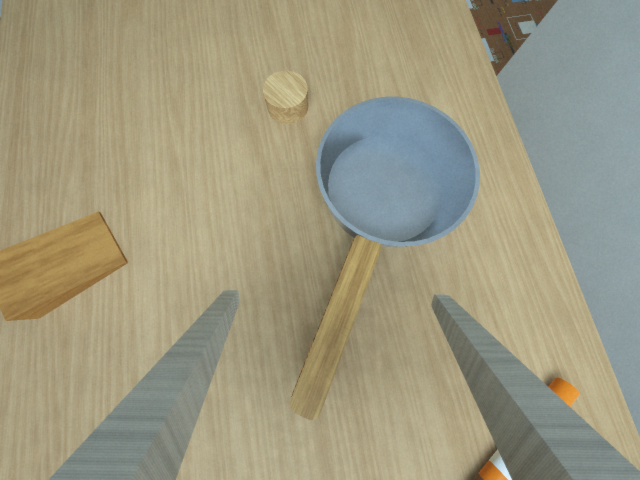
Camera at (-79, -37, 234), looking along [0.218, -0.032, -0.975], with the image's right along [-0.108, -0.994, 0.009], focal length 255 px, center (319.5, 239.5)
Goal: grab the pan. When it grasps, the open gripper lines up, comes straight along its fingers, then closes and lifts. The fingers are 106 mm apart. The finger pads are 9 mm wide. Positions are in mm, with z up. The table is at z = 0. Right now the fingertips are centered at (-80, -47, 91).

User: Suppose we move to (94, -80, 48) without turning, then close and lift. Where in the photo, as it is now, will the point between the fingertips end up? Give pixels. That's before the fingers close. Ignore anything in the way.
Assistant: (346, 88)

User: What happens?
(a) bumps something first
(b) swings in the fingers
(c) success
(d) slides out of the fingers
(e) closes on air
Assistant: e

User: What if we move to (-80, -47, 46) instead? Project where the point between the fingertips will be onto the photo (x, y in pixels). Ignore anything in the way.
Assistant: (331, 297)

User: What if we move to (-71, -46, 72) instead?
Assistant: (330, 281)

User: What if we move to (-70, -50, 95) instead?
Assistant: (339, 277)

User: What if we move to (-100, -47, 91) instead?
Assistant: (340, 336)

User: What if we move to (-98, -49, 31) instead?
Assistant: (335, 321)

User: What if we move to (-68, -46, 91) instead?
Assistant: (331, 275)

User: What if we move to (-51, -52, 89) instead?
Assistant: (338, 244)

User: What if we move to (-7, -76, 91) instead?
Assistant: (368, 170)
